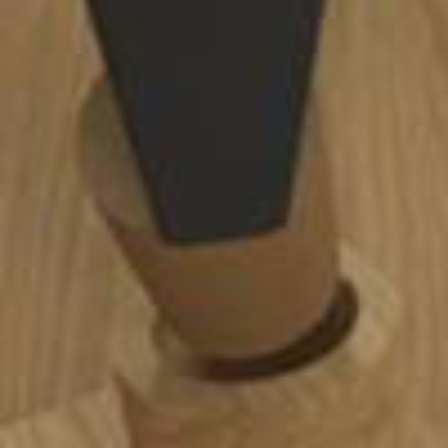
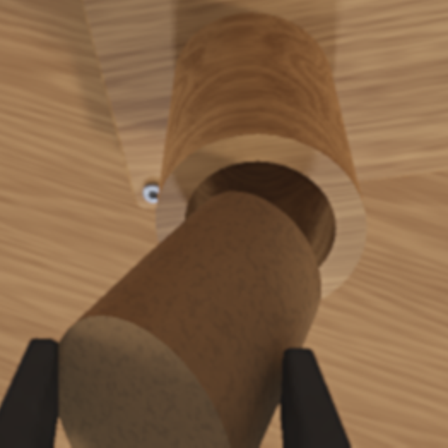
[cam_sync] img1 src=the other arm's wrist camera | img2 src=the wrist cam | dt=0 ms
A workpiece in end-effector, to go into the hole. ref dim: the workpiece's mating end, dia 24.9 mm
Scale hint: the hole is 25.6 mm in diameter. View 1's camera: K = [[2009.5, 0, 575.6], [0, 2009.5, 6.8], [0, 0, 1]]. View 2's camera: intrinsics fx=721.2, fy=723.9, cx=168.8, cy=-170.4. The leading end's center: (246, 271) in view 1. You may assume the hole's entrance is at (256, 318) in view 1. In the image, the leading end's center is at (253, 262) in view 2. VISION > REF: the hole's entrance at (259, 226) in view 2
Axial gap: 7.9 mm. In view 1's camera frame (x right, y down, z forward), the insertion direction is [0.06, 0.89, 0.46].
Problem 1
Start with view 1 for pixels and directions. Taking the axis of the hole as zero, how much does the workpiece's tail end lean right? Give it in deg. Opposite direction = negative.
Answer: -5

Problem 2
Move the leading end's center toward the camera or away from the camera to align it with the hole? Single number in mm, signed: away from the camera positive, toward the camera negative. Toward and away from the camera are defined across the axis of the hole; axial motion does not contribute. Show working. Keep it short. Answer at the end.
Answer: View 1: leading end at (246, 271), hole at (256, 318)
View 2: leading end at (253, 262), hole at (259, 226)
Let g be the gap along the axis, d the offset away from view 1's camera, and s the offset to the right in view 1
s ≈ -0.2 mm
In view 1 it looks 5.8 mm out along the axis: 0.82 g + 0.57 d = 5.8
In view 2 it looks -1.3 mm across the axis (right is positive): 0.99 d - 0.15 s = -1.3
Solving: g = 8.0 mm, d = -1.3 mm
Answer: 1.3

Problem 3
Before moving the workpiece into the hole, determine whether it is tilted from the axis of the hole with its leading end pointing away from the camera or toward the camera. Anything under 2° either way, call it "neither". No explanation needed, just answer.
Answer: Away
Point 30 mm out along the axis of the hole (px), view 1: (221, 107)
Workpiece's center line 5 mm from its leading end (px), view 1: (240, 251)
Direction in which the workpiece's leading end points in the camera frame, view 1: [0.03, 0.58, 0.82]
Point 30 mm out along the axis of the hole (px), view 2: (268, 404)
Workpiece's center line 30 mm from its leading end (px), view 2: (150, 407)
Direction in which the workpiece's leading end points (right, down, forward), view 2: [0.52, -0.09, 0.85]
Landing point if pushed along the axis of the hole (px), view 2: (251, 224)
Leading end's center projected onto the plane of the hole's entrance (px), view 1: (255, 325)

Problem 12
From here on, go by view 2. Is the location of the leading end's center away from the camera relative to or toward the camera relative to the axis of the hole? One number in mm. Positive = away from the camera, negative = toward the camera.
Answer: -0.4
